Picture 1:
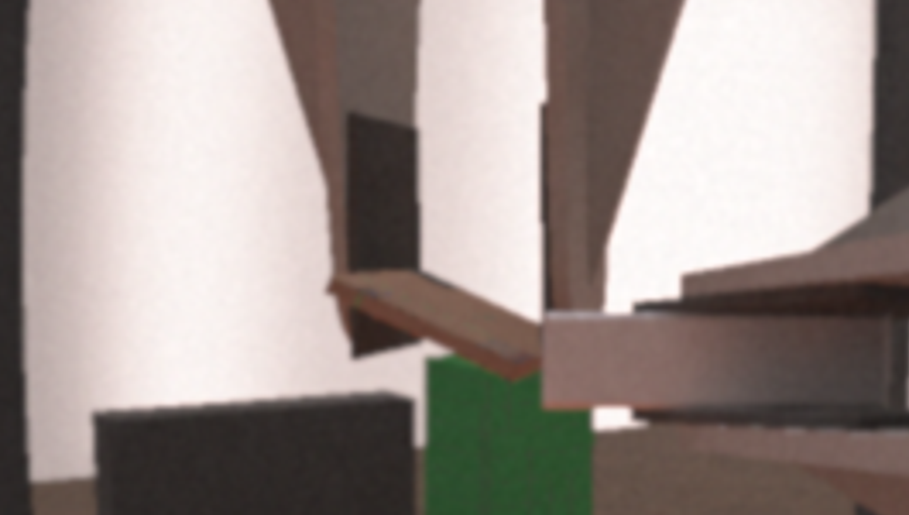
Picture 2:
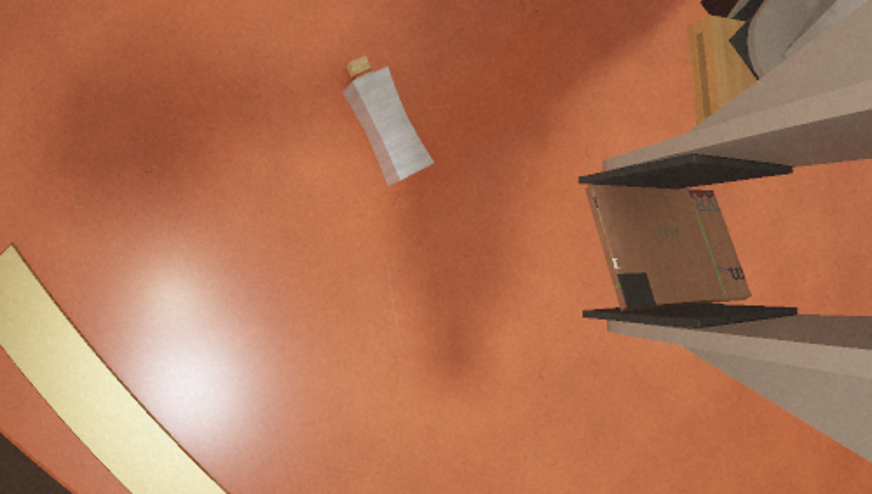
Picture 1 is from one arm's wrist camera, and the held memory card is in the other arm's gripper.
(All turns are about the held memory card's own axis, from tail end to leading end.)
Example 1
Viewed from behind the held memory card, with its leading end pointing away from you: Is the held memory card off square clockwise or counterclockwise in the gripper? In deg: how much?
counterclockwise, 24°
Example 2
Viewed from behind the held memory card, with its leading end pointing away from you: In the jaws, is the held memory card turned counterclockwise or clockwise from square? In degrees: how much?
counterclockwise, 24°
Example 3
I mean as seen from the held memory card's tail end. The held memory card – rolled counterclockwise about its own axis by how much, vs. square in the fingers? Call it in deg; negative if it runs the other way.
24
